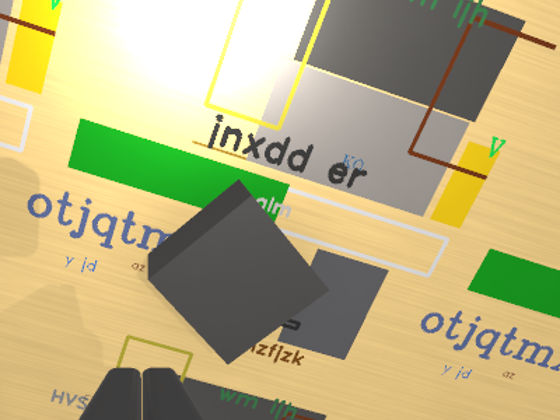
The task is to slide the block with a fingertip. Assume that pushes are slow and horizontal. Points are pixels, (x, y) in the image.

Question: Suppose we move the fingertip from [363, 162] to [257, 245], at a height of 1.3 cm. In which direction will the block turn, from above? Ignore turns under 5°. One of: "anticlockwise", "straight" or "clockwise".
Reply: straight
